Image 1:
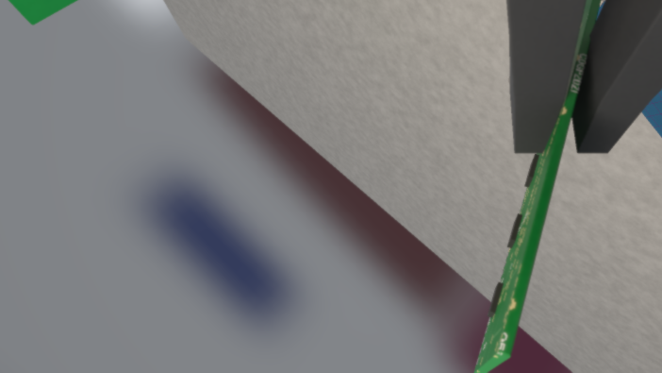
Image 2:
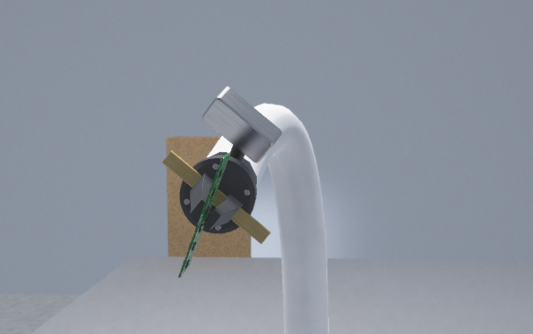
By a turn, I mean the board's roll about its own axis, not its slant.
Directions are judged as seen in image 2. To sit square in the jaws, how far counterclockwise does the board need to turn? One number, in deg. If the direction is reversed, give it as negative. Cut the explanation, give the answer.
-19
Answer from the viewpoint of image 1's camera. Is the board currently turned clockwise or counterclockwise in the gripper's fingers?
Clockwise
